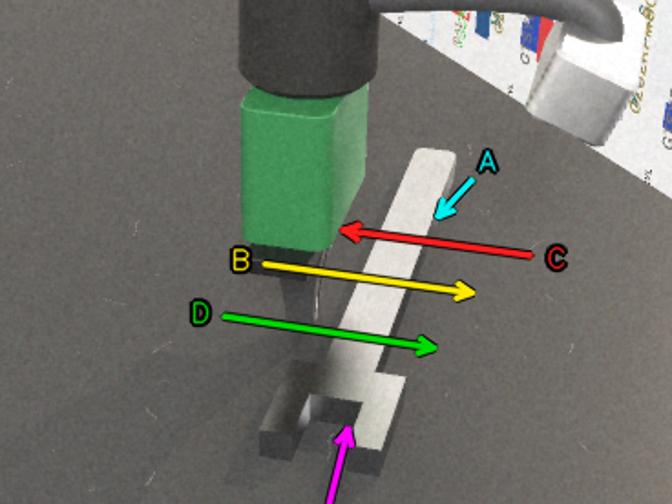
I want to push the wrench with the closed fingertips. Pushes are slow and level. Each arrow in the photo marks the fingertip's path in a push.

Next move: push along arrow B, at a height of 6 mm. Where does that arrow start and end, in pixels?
From [264, 264] to [471, 292]

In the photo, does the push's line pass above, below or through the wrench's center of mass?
Above it

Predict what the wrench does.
It slides, and turns clockwise by about 20° (seen from above).
